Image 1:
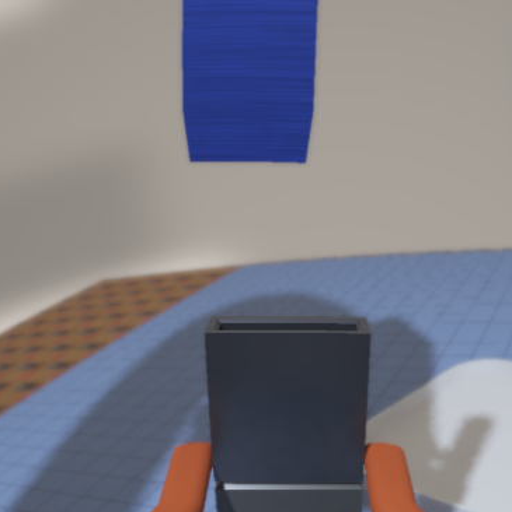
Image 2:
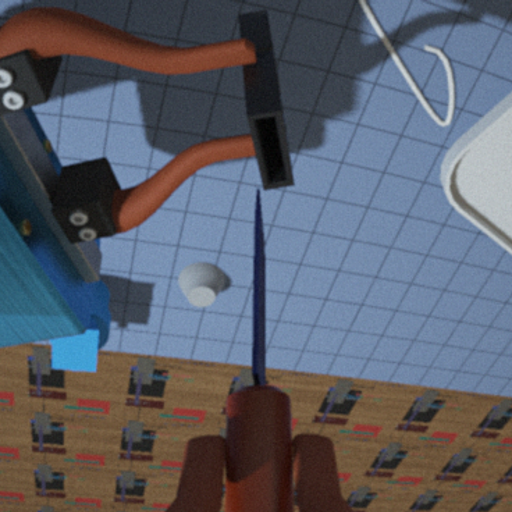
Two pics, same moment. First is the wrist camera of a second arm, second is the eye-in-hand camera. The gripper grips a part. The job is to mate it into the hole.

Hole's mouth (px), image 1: [288, 324]
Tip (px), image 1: [247, 161]
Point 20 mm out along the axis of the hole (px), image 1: [288, 206]
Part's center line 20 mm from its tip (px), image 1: [248, 31]
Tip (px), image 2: [261, 215]
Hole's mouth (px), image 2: [272, 152]
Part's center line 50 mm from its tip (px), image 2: [259, 416]
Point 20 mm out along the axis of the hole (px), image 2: [279, 207]
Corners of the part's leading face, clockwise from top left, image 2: [257, 189], [259, 189], [264, 239], [262, 239]
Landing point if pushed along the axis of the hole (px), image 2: [253, 137]
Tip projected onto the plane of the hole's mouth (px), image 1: [249, 332]

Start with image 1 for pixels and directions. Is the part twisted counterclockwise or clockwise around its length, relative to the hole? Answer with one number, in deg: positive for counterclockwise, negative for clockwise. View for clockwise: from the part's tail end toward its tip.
-5

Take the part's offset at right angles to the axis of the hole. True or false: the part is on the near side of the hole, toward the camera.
True

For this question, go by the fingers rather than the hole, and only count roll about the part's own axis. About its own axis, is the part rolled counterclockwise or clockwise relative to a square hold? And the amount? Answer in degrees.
Counterclockwise, 3°

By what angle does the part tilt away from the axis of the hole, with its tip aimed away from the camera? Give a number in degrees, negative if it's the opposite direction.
5

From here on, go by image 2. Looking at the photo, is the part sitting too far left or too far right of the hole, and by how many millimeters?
Too far left, 4.4 mm

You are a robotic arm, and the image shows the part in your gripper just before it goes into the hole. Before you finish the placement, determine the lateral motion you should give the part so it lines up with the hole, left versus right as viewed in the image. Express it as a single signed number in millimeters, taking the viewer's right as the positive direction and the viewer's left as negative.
+4.4 mm

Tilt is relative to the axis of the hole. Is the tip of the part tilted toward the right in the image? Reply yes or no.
yes
